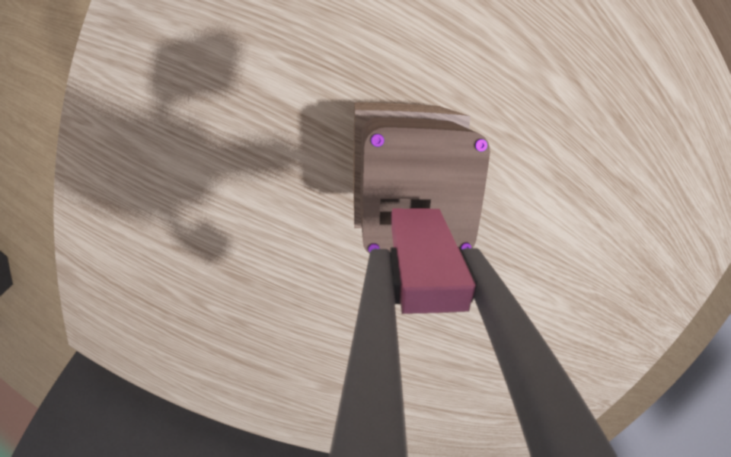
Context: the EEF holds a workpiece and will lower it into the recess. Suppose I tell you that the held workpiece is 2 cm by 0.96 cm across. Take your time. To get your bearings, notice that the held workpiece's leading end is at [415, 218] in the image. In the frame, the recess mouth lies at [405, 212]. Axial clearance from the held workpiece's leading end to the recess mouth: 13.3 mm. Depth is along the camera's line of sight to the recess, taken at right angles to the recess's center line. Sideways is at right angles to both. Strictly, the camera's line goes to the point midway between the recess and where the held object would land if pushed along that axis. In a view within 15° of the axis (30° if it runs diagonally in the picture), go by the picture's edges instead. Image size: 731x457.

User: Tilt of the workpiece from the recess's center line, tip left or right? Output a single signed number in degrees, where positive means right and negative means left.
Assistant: 3

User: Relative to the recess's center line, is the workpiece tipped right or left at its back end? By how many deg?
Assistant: left, 3°

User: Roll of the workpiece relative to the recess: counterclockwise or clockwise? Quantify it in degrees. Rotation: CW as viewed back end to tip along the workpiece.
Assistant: counterclockwise, 2°

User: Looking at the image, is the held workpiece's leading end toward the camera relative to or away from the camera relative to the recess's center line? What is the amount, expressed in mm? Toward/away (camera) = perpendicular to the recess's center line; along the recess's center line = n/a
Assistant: toward, 1.6 mm

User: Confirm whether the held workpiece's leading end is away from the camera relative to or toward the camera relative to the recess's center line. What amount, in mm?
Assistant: toward, 1.6 mm
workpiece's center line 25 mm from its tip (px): [423, 247]
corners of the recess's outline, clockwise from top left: [380, 198], [431, 199], [428, 225], [379, 225]
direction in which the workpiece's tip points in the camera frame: [0.00, -0.43, 0.90]
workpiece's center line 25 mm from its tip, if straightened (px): [427, 247]
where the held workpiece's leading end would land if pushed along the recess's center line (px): [410, 206]
